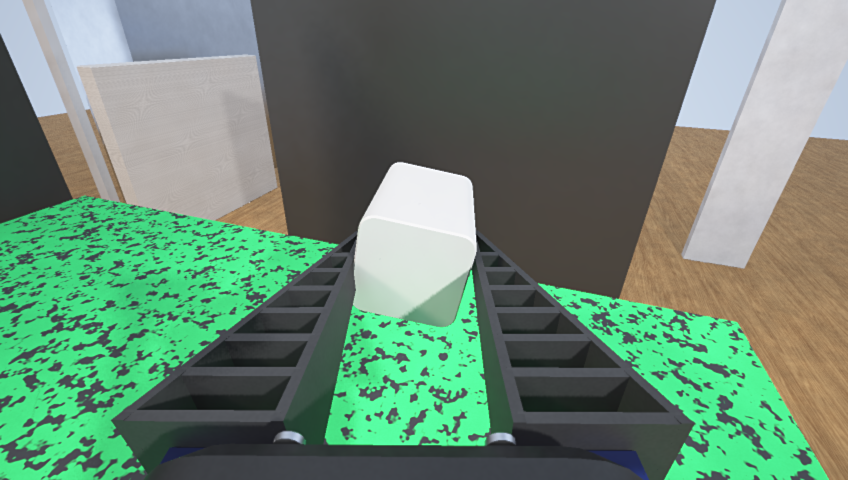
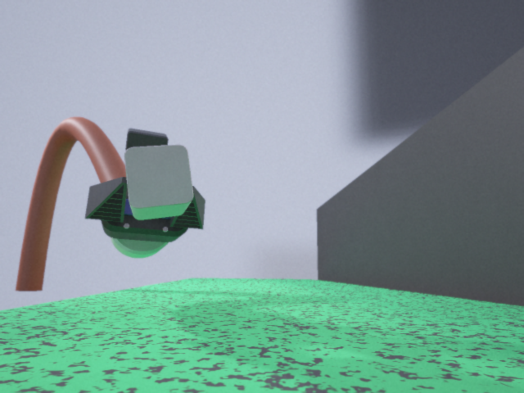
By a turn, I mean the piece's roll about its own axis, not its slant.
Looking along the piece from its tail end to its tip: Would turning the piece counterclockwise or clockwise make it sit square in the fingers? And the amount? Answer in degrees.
counterclockwise, 12.3°
